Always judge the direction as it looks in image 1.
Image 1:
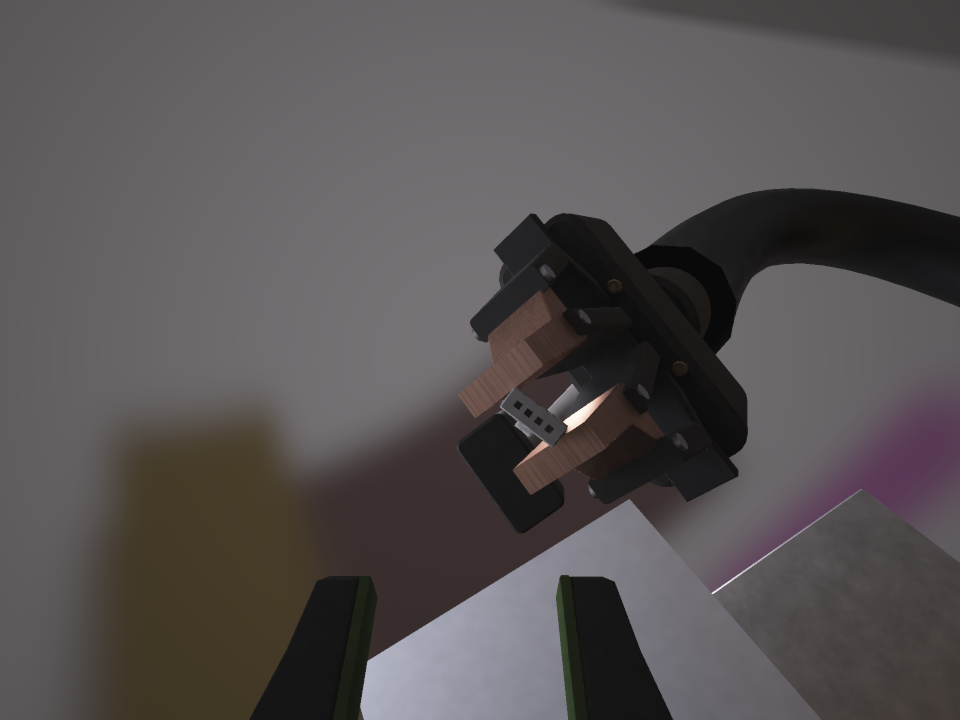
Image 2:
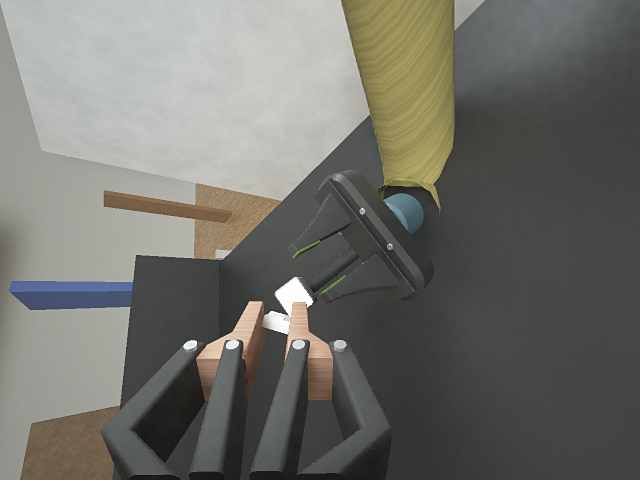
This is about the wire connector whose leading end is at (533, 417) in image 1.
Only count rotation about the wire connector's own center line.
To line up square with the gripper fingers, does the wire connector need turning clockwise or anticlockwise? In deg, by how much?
16.1° clockwise

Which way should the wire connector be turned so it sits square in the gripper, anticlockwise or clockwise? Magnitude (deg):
16.1° clockwise

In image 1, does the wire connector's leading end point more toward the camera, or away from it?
Toward
